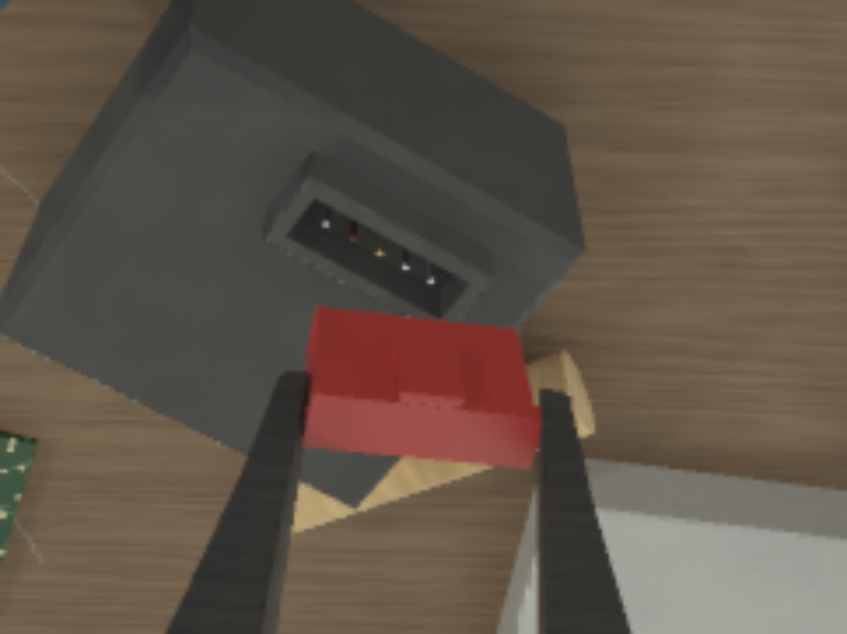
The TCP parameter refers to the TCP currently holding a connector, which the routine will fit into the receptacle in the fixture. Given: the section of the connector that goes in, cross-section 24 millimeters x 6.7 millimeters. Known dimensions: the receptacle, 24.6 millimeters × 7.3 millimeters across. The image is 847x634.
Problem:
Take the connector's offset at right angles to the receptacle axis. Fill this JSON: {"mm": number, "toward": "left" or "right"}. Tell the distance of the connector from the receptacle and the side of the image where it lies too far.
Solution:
{"mm": 4, "toward": "right"}

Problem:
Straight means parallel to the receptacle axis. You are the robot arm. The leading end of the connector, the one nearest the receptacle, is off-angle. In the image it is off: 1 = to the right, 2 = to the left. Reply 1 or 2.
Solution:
2

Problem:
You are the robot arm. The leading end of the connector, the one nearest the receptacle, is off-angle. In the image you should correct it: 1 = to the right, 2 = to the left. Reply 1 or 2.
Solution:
1

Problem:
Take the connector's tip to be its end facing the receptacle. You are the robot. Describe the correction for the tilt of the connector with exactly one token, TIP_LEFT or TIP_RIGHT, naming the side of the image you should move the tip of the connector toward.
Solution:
TIP_RIGHT

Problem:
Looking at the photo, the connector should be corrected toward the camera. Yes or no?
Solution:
No

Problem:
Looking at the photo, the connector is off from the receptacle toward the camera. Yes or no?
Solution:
Yes

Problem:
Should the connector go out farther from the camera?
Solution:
Yes

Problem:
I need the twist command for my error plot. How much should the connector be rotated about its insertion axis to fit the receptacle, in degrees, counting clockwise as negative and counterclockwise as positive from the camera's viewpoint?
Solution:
-22°

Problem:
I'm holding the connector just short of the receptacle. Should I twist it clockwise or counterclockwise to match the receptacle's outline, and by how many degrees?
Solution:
Clockwise, 22 degrees.

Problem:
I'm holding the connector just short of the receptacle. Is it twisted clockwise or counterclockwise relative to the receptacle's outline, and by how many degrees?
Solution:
Counterclockwise, 22 degrees.

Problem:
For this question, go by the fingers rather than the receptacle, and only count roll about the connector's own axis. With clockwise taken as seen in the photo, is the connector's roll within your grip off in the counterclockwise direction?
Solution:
No
